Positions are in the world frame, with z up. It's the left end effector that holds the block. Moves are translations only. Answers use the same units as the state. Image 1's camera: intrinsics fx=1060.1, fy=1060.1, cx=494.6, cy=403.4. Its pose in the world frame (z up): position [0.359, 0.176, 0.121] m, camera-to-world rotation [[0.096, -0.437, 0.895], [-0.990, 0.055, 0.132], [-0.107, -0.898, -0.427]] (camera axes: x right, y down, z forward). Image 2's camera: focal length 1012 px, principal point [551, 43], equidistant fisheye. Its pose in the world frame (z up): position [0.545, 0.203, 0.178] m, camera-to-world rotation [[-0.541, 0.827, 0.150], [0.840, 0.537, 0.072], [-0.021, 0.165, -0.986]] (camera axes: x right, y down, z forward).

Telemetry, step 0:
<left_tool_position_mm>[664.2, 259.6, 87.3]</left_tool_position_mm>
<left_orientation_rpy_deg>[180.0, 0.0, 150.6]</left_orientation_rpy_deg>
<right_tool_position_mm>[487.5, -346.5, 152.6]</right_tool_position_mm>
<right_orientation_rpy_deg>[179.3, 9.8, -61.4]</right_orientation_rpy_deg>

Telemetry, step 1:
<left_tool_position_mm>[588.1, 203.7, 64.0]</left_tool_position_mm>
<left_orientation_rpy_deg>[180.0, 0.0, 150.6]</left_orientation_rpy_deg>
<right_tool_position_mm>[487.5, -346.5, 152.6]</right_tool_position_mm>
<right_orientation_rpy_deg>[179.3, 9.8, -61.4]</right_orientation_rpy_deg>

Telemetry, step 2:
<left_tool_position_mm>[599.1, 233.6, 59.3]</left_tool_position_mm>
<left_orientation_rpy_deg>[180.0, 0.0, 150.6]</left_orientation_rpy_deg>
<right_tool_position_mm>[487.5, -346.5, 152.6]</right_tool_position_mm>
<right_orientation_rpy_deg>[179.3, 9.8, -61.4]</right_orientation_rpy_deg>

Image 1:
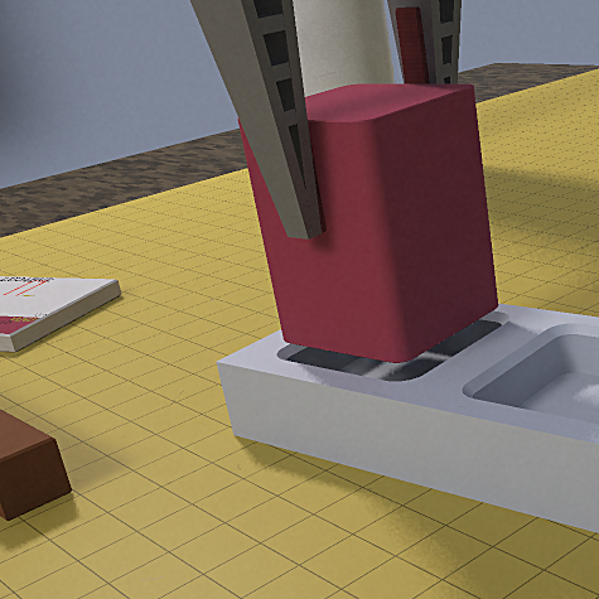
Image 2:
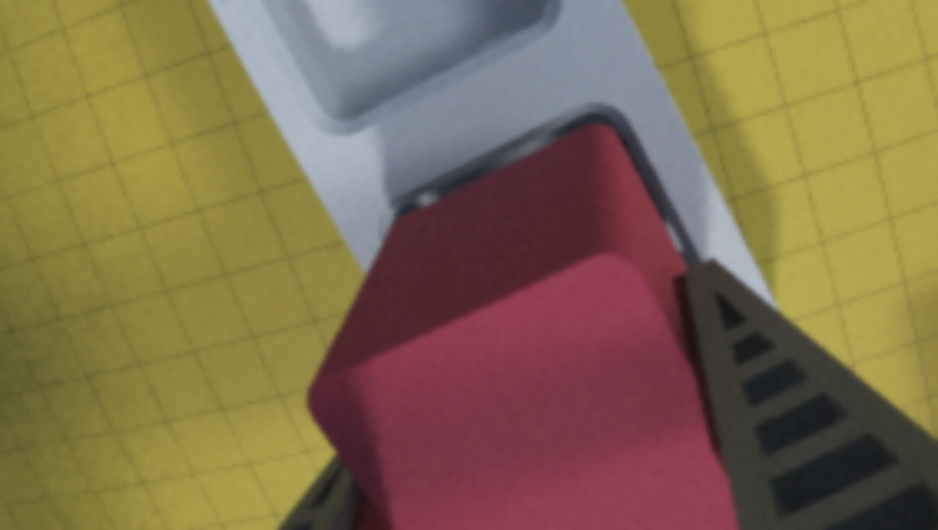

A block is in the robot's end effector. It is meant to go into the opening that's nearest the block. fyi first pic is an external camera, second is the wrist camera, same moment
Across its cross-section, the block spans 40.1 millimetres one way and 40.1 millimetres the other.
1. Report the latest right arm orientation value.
[179.3, 9.8, -61.4]
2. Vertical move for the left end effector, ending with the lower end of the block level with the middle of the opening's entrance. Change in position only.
[0.0, 0.0, -3.3]
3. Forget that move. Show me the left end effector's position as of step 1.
[588.1, 203.7, 64.0]
